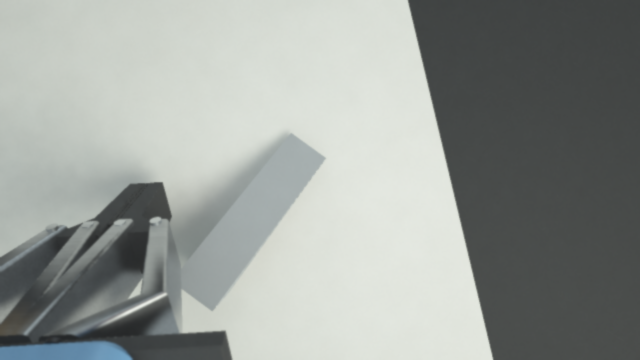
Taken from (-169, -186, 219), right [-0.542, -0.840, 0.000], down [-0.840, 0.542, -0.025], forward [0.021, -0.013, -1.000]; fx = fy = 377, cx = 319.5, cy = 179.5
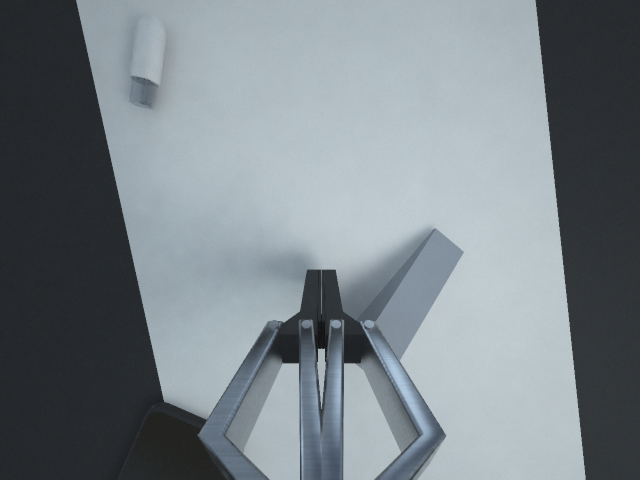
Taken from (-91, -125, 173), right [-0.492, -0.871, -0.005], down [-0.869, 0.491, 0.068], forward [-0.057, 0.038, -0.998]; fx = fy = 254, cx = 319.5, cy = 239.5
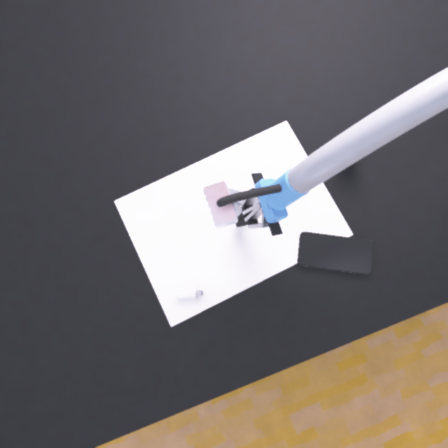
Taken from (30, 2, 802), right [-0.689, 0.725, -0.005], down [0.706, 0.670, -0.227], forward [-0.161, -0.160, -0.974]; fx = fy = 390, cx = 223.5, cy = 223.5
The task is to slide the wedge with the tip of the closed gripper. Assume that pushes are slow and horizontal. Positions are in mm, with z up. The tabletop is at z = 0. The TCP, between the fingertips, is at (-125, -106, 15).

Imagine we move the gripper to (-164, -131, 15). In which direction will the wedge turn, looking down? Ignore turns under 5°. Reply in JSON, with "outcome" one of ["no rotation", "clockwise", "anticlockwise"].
{"outcome": "anticlockwise"}

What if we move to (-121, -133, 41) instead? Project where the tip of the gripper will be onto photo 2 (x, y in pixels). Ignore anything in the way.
(362, 263)
